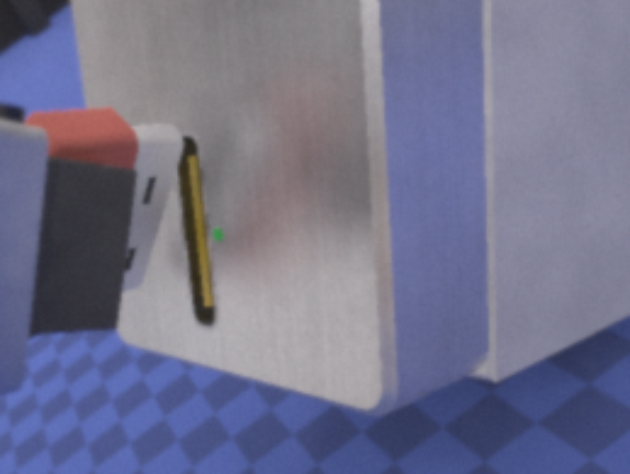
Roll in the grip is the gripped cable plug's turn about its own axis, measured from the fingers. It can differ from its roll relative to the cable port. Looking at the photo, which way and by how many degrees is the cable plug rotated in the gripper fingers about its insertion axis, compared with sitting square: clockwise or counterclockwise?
clockwise, 30°
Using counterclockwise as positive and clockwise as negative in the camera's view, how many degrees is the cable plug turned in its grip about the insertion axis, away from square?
-30°
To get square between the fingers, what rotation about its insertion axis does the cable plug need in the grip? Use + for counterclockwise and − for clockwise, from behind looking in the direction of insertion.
30°
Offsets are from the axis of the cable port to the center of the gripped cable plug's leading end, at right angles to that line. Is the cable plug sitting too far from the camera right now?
Yes
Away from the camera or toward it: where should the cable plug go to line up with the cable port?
Toward it
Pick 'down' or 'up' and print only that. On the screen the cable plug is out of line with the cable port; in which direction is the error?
up
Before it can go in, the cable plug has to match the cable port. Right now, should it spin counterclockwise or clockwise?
counterclockwise
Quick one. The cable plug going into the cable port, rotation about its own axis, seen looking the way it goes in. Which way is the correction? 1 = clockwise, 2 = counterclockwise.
2
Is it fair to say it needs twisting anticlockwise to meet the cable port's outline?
Yes
